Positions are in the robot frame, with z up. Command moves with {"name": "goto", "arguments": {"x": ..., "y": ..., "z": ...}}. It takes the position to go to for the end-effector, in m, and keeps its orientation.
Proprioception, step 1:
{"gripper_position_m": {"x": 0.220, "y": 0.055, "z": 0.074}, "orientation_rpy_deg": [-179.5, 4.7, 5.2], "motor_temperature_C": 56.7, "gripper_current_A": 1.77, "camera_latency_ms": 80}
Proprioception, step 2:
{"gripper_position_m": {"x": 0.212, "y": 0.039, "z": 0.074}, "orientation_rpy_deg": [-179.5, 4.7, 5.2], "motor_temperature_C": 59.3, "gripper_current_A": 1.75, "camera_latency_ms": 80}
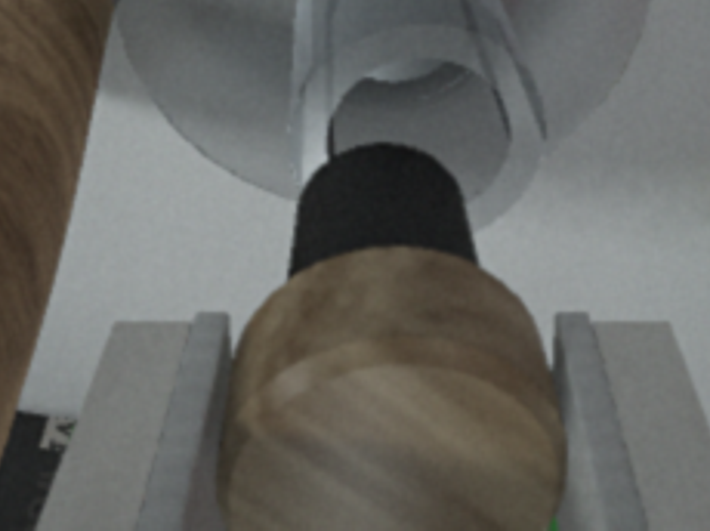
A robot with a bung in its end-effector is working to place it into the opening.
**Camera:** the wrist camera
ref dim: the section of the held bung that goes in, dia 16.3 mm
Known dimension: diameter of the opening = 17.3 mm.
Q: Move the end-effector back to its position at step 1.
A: {"name": "goto", "arguments": {"x": 0.220, "y": 0.055, "z": 0.074}}
